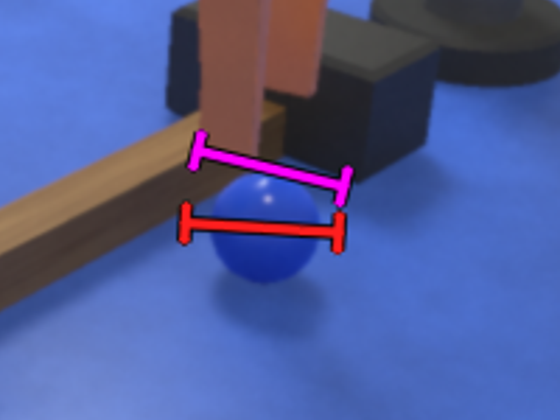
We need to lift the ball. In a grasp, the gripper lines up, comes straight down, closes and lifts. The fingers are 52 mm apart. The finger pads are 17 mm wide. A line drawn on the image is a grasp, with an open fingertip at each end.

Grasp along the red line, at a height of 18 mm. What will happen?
It's held firmly, and lifts cleanly.
